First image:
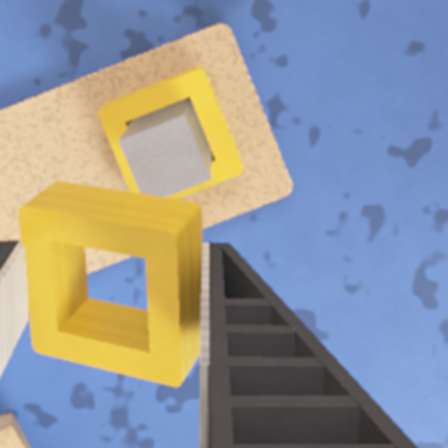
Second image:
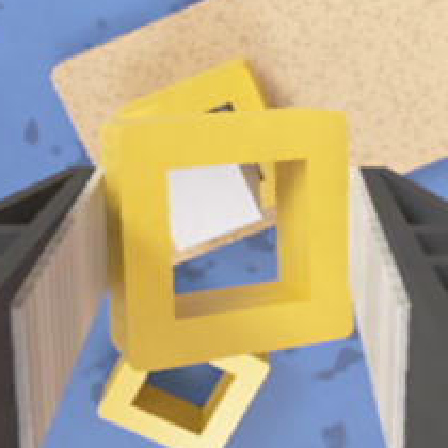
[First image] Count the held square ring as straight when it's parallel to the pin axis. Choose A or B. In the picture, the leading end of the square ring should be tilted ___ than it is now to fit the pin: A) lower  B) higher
A
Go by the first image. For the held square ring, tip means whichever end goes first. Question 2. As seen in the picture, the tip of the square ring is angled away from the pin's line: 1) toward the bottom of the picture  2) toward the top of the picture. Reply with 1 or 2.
2
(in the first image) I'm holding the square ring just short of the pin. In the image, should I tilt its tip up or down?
Down
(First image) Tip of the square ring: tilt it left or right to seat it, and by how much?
Left by 21°
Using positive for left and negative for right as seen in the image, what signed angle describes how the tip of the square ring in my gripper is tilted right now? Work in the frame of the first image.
-21°
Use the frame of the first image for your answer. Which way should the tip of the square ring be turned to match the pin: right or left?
Left
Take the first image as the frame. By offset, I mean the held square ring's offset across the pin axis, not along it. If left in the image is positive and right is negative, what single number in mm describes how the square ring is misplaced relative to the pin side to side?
+3.6 mm
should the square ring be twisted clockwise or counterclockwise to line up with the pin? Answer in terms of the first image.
counterclockwise
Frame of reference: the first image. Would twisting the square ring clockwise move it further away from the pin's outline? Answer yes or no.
Yes
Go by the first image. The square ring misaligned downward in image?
Yes
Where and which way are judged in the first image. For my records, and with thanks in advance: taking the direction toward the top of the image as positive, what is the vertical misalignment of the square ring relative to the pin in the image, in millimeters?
-9.9 mm
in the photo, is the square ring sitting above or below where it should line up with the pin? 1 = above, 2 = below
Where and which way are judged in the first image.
2
